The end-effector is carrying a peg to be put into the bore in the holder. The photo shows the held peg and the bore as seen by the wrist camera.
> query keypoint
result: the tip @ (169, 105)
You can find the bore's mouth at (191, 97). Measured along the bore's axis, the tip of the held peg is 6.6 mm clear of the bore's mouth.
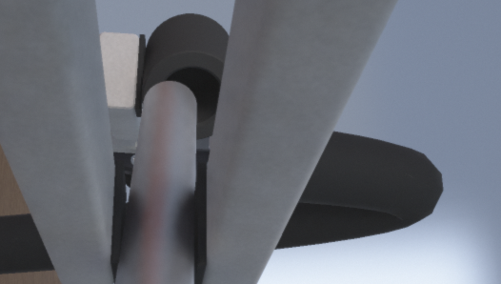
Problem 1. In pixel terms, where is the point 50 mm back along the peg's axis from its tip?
(160, 215)
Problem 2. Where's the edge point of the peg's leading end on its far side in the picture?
(170, 129)
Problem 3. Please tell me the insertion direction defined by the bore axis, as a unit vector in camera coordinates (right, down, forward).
[0.02, -0.59, 0.80]
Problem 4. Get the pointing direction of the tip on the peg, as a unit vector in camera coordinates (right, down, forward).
[0.06, -0.57, 0.82]
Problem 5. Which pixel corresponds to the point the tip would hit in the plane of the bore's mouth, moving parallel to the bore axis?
(169, 94)
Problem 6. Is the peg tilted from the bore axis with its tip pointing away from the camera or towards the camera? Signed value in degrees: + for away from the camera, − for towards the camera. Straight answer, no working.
1
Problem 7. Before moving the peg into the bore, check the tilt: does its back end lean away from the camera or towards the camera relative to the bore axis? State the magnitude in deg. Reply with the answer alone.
towards, 1°
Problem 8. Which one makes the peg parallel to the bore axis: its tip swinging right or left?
left
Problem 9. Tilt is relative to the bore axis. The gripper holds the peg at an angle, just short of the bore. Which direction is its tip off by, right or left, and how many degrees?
Right, 2 degrees
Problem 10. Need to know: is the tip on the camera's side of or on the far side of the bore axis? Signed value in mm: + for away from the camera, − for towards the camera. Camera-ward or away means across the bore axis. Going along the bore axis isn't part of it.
-1.1
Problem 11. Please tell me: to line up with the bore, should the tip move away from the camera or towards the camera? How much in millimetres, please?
away, 1.1 mm
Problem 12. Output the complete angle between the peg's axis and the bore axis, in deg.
2°
